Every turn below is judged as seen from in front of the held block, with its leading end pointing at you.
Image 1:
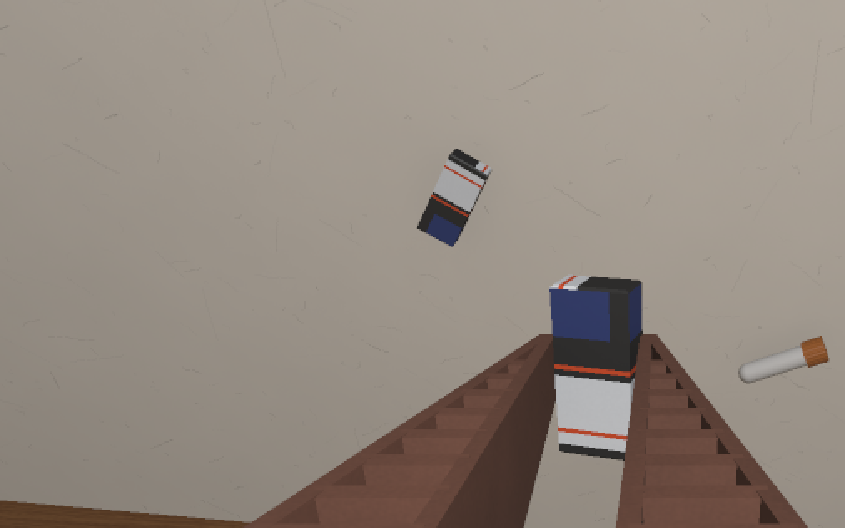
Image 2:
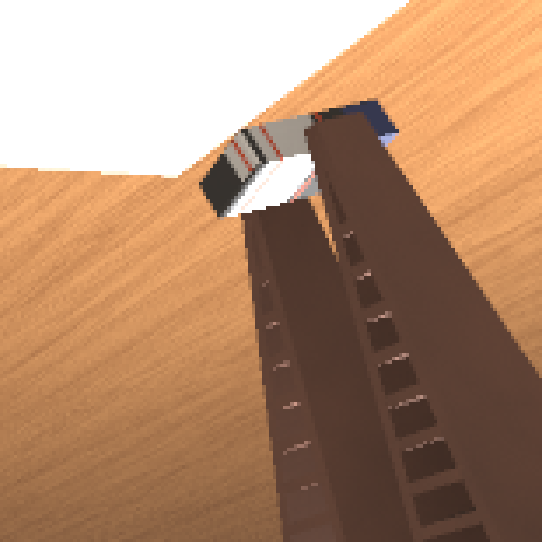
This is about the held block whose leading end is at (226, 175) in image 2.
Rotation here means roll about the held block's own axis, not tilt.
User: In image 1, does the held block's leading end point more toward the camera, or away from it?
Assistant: away
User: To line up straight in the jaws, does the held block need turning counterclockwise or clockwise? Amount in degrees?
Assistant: clockwise, 15°
